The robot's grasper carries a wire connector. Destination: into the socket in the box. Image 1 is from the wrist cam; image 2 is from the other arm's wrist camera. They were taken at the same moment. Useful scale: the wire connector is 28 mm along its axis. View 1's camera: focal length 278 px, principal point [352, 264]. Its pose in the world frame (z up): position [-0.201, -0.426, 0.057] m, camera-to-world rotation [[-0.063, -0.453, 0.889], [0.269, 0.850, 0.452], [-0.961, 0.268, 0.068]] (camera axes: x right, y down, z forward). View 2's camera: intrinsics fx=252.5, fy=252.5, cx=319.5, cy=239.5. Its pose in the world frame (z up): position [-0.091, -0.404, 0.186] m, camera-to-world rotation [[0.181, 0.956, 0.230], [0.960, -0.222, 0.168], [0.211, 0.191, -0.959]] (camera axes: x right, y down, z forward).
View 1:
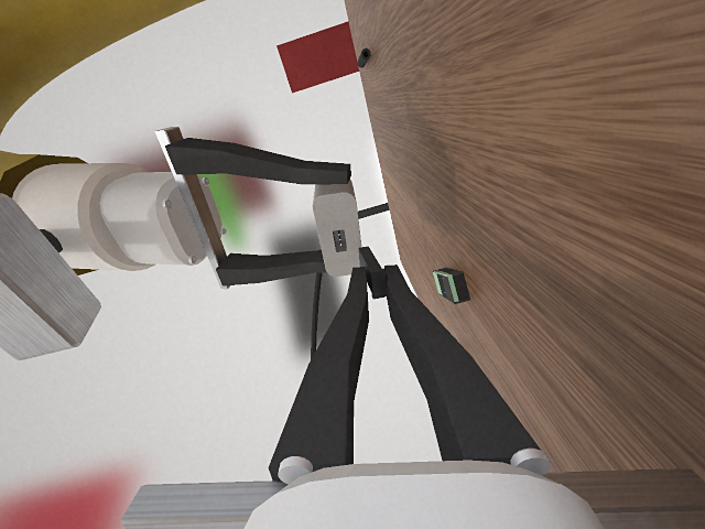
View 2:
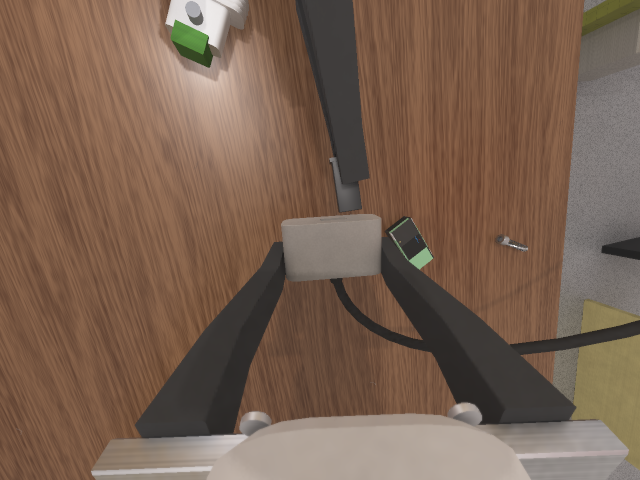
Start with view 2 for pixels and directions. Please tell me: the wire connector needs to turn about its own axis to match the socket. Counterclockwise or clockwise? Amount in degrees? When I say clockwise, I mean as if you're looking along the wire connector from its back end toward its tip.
counterclockwise, 2°
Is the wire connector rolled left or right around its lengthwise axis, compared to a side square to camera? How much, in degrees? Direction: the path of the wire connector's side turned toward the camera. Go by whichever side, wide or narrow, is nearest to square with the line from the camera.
right, 8°
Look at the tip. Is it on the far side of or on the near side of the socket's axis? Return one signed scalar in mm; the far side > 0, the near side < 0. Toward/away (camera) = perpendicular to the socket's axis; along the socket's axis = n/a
12.5
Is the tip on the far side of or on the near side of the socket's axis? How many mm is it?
far side, 12.5 mm
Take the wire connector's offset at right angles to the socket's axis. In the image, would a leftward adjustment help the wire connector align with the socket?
Yes
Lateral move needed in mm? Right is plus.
-8.4 mm
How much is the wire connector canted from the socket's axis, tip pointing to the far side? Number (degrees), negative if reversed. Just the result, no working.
-7
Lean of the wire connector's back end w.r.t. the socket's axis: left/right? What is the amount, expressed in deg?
left, 6°
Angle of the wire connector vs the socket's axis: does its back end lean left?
yes
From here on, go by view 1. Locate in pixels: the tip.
[364, 257]
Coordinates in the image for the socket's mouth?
[340, 241]
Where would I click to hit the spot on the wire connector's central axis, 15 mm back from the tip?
[371, 271]
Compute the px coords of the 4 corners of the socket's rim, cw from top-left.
[332, 231], [344, 229], [347, 250], [336, 252]
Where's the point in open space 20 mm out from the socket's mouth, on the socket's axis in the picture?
[341, 263]
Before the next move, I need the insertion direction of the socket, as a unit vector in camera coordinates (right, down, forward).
[-0.07, -0.56, 0.83]
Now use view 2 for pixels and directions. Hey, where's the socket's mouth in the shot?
[333, 219]
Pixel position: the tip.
[350, 211]
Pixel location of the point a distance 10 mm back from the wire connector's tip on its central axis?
[347, 191]
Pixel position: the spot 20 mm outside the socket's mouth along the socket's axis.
[331, 175]
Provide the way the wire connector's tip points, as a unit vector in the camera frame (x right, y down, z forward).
[0.16, 0.98, 0.10]
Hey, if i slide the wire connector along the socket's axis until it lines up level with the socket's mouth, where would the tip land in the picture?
[350, 214]
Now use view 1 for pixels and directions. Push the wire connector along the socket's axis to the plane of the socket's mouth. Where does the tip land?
[364, 255]
